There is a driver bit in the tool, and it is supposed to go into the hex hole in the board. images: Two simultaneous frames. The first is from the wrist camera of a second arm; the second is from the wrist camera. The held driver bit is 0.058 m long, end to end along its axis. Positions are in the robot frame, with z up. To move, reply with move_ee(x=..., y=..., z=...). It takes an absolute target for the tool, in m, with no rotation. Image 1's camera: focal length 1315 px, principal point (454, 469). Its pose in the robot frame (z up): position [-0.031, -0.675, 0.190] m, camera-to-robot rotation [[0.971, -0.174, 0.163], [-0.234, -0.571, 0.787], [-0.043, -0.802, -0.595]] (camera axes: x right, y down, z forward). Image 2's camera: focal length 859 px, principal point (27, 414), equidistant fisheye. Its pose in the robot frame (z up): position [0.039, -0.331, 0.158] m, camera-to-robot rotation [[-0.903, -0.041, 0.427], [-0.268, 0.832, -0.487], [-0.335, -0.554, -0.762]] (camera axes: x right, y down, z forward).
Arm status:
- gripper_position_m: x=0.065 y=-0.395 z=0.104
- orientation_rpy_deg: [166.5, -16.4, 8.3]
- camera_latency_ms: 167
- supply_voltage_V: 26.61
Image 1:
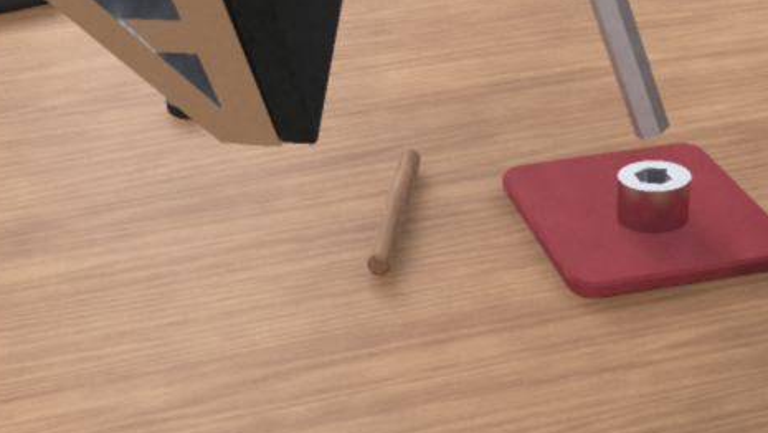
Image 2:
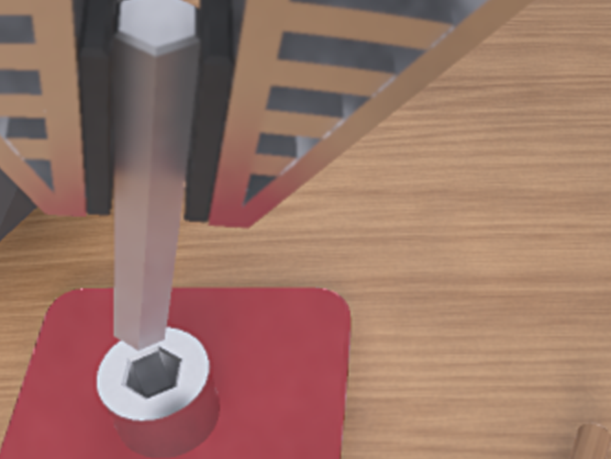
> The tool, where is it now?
x=0.065 y=-0.395 z=0.104
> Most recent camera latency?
167 ms
